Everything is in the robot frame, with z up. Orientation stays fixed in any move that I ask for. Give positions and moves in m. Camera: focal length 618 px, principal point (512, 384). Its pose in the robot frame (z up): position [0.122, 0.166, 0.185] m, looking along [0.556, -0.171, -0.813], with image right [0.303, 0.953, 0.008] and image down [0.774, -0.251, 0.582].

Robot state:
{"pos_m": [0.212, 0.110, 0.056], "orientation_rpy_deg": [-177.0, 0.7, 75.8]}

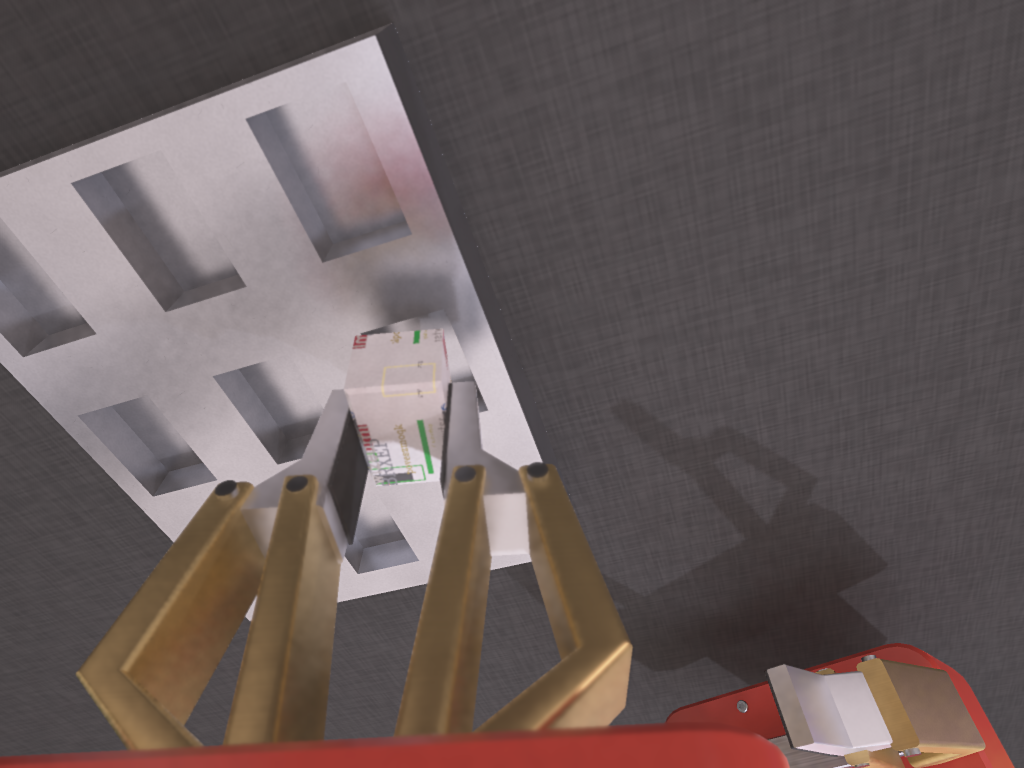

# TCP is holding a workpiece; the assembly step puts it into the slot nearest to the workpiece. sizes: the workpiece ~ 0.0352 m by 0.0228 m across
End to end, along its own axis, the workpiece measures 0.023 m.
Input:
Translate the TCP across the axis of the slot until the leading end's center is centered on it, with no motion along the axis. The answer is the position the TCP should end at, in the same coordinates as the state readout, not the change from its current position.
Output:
[0.221, 0.110, 0.056]

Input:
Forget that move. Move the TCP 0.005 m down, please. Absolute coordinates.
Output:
[0.212, 0.110, 0.051]
